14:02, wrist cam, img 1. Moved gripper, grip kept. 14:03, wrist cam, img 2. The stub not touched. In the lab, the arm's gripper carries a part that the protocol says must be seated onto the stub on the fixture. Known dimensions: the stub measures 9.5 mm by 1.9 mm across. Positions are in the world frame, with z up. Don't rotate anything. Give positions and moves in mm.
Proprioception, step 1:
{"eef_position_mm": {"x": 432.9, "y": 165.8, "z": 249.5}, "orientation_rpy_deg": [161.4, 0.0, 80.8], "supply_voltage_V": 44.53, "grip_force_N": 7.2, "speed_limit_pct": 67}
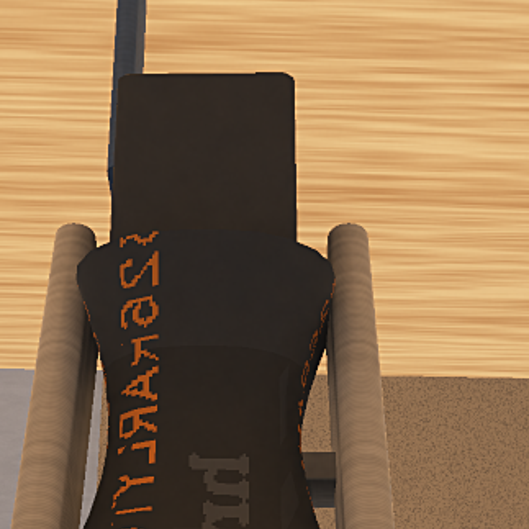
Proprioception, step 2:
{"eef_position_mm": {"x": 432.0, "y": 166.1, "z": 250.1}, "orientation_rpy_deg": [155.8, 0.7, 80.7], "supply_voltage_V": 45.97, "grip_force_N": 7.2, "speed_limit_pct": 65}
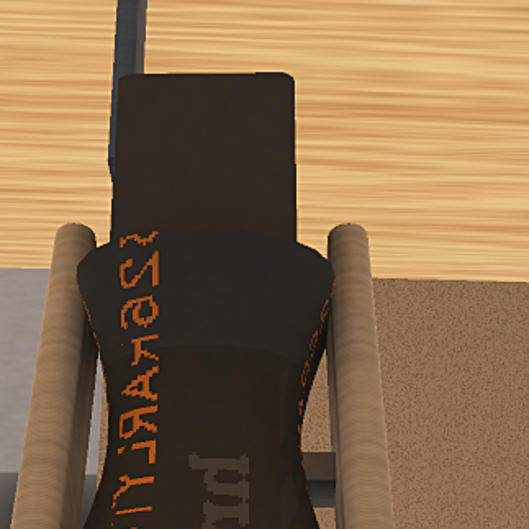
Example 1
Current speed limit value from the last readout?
65%
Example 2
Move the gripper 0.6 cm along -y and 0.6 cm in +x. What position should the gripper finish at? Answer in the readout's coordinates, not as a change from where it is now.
{"x": 438.0, "y": 160.1, "z": 250.1}
